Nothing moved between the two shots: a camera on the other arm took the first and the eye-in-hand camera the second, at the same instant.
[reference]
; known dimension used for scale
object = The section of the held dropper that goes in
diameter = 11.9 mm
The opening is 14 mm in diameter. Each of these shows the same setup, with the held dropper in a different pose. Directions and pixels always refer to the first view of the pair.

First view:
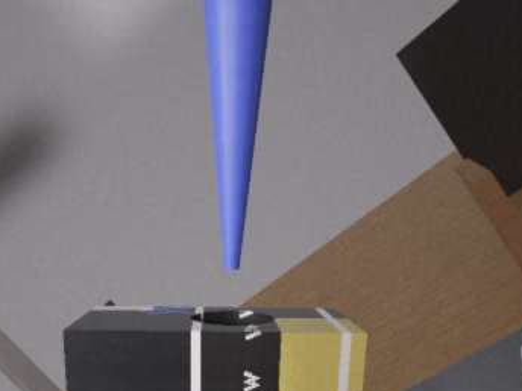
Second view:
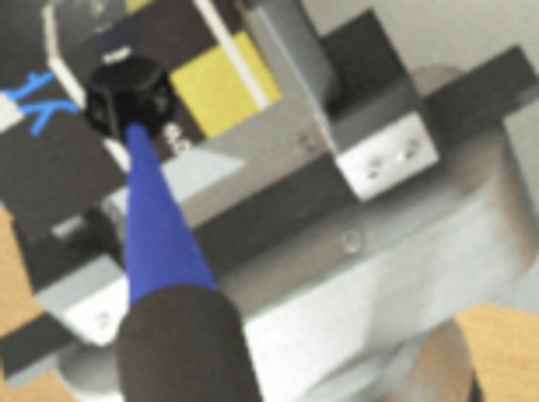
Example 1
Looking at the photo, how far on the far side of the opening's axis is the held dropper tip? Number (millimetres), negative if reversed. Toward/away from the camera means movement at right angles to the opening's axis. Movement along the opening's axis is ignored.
-1
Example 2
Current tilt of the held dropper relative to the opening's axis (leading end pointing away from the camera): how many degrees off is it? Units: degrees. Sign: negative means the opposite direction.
0
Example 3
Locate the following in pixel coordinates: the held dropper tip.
(231, 269)

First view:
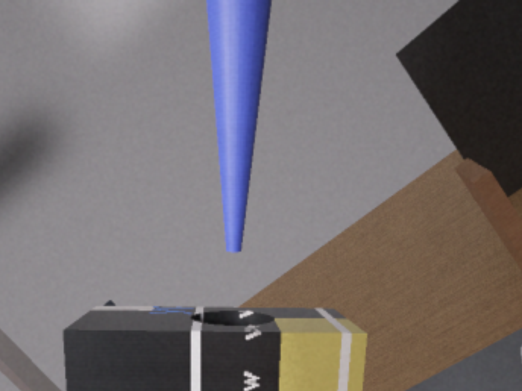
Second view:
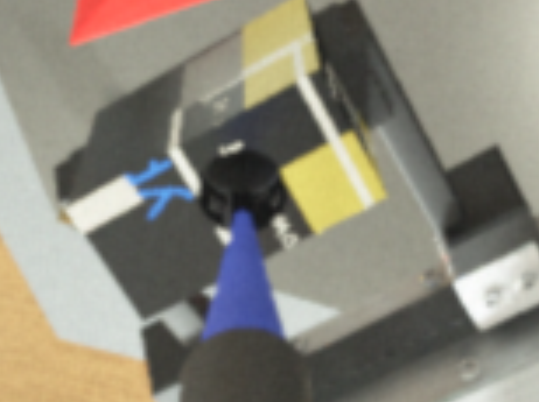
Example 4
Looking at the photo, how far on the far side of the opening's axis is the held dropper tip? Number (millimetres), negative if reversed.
0
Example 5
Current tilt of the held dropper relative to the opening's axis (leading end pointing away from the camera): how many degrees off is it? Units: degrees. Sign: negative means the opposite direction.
0
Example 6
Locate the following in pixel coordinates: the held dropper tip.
(233, 251)

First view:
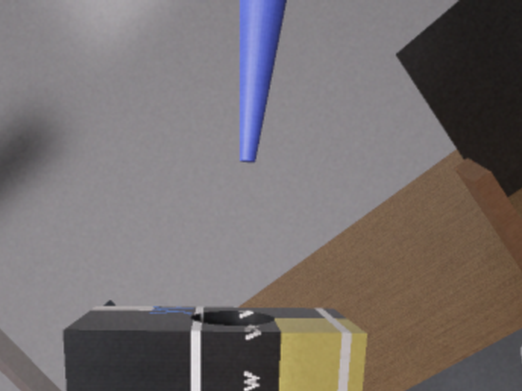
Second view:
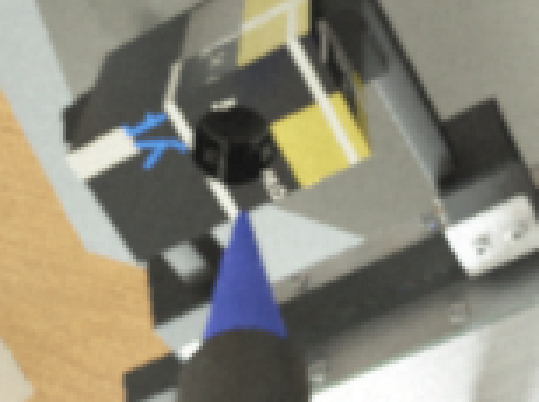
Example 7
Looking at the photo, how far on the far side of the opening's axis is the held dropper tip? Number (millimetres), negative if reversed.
-2
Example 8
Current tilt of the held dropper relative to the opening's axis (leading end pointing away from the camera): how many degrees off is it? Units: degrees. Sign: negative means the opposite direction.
-3
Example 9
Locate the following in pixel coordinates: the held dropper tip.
(247, 161)

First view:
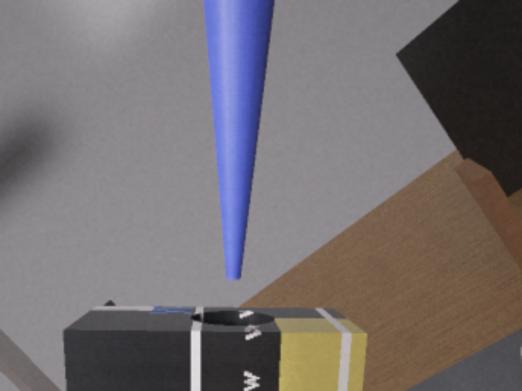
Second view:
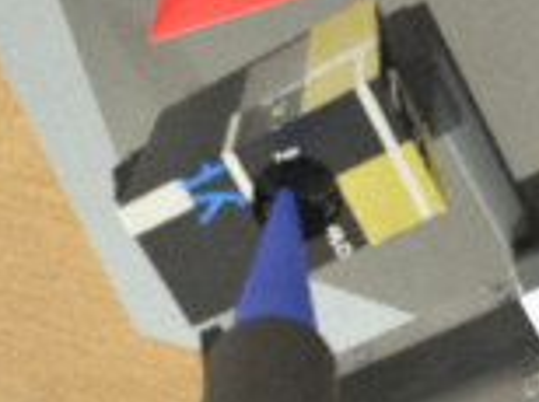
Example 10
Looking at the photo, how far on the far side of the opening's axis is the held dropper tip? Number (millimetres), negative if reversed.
3
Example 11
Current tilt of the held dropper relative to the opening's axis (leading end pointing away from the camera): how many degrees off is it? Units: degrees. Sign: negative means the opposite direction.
2
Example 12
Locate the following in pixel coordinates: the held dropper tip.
(233, 278)

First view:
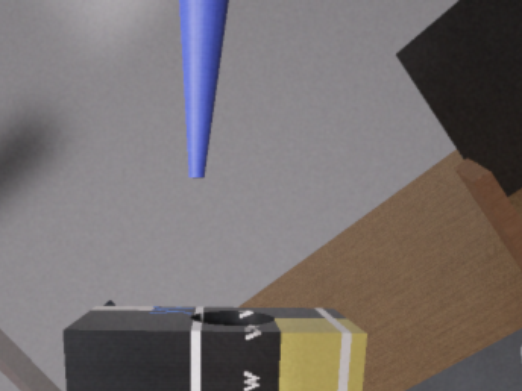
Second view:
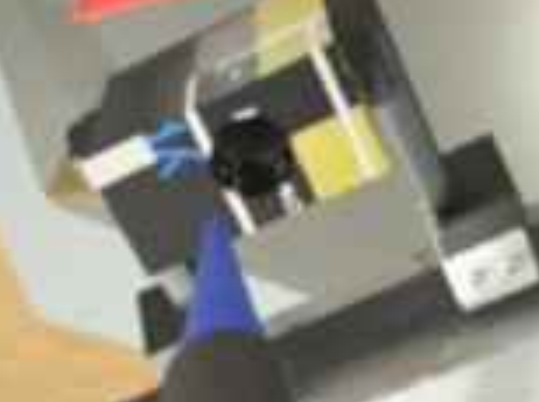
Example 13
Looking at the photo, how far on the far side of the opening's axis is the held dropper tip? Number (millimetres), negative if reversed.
1
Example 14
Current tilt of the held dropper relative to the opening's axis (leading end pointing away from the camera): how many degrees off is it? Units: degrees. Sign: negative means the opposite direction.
1
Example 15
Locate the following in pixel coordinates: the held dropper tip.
(196, 177)

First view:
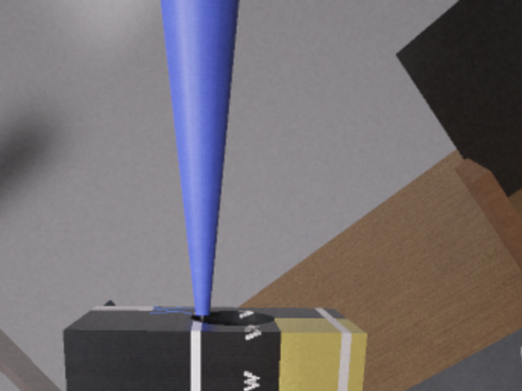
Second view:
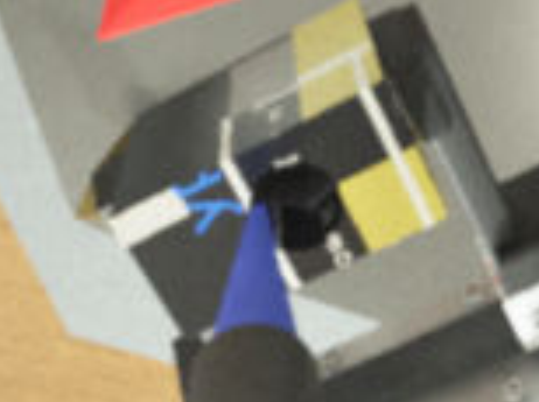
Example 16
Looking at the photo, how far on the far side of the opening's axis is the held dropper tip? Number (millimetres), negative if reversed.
2
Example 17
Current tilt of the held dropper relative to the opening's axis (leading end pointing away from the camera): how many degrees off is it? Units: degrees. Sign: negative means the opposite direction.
0
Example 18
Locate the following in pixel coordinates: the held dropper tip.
(202, 314)
